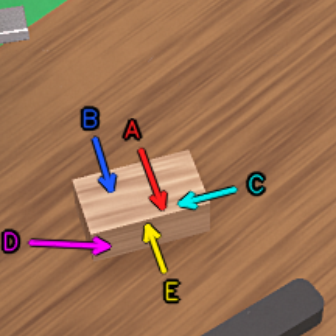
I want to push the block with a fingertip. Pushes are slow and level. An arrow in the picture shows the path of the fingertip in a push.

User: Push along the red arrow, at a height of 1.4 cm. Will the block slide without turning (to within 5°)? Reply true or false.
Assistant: false
